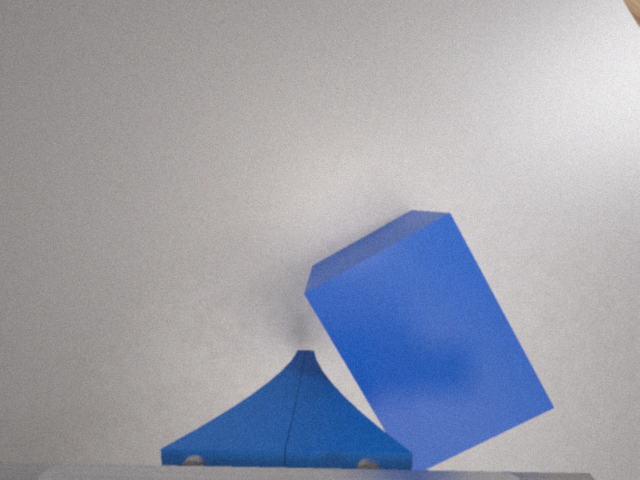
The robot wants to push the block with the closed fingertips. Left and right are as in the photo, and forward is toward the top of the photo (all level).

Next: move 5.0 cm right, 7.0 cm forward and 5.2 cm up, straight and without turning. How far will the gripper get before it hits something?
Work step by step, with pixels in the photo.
Path of the gripper's tip: [306, 366] to [529, 175]
Height above the table: 1.1 cm to 6.3 cm
After 1.0 cm, a finger hits the block at [350, 370].
Answer: About 1.0 cm

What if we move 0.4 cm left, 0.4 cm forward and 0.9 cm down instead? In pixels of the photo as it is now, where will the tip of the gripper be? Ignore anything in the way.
[297, 346]

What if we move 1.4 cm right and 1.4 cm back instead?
[342, 399]

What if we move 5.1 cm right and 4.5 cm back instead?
[432, 474]

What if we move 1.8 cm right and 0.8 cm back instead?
[353, 386]

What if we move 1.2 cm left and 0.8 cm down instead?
[278, 355]

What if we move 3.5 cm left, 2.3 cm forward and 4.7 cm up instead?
[148, 372]
